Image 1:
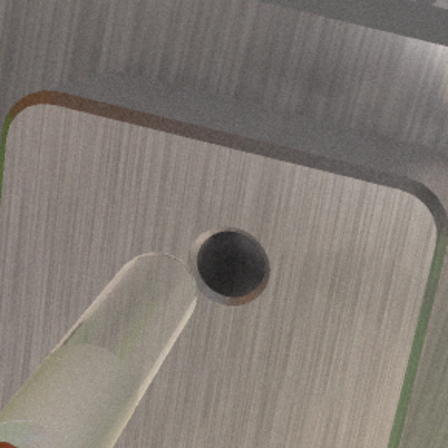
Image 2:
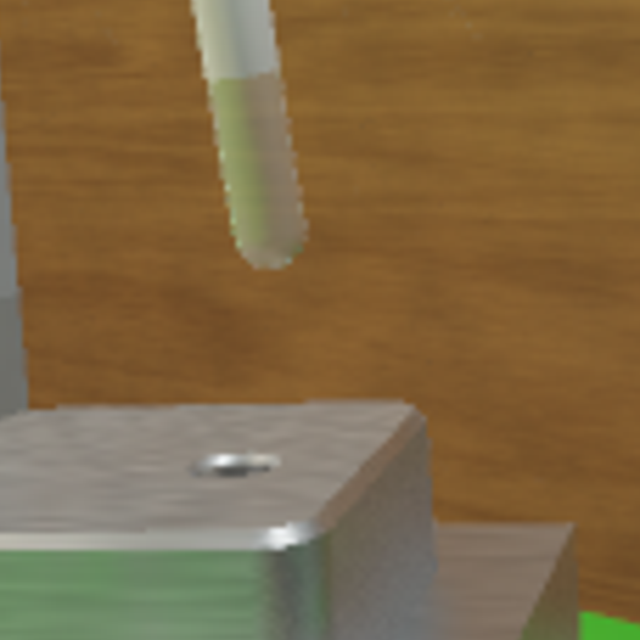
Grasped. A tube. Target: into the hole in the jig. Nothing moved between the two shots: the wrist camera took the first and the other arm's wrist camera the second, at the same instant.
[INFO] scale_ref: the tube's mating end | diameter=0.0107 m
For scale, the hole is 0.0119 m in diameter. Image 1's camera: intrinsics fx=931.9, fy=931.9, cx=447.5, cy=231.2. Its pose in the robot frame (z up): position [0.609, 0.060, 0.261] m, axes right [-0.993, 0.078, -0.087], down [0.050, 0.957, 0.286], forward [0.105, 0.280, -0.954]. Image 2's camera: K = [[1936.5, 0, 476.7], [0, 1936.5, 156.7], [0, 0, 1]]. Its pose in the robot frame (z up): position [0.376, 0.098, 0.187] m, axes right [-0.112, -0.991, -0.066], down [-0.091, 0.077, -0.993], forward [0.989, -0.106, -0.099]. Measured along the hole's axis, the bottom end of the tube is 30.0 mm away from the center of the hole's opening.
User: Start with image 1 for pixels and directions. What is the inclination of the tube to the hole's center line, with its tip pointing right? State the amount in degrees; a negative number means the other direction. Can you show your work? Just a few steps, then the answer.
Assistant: Tip at (167, 276)
30 mm back along its center line: (84, 392)
If it were straight, that would be at (60, 371)
The difference has a component of 20.8 px right
At about 9.11 px/mm, that's 20.8 / 9.11 = 2.3 mm
Its back end leans asin(2.3 / 30) = 4° that way, so its tip points left
Answer: -4
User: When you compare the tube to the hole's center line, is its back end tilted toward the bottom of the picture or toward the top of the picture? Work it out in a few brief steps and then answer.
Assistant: Tip at (167, 276)
30 mm back along its center line: (84, 392)
If it were straight, that would be at (60, 371)
The difference has a component of 21.1 px toward the bottom of the picture
At about 8.69 px/mm, that's 21.1 / 8.69 = 2.4 mm
Its back end leans asin(2.4 / 30) = 5° that way, so its tip points toward the top of the picture
Answer: Down
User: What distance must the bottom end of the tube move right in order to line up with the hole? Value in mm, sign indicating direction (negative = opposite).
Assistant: -1.6
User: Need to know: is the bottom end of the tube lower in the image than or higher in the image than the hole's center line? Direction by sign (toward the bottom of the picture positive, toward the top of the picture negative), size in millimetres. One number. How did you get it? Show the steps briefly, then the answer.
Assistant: Tip at (167, 276), hole at (228, 266)
Gap along the axis ≈ 30.0 mm
Pushed straight in, it lands at (234, 217)
Its miss has a component of 50.0 px toward the top of the picture
Scale that way ≈ 5.69 px/mm
Offset = 50.0 / 5.69 = 8.8 mm
Answer: -8.8
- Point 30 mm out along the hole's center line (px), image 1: (161, 336)
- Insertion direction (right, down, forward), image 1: [0.09, -0.29, 0.95]
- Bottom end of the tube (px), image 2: (275, 266)
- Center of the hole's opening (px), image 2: (233, 465)
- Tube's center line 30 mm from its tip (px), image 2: (242, 66)
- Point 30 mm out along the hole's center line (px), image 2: (217, 268)
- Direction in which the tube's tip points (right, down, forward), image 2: [0.14, 0.97, 0.18]
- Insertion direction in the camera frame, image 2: [0.07, 0.99, 0.10]
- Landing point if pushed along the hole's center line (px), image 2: (290, 463)
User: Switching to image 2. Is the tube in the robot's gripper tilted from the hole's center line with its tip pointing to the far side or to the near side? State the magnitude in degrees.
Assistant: Far side, 4 deg
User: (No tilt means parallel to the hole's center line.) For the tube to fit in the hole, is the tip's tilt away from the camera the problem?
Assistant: Yes
